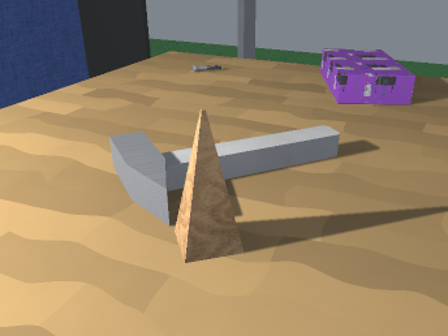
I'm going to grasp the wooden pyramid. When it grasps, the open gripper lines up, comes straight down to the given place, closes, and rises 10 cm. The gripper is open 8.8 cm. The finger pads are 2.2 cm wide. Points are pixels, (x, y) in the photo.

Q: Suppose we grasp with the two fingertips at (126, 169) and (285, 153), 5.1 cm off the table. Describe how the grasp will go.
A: It's held firmly, and lifts cleanly.
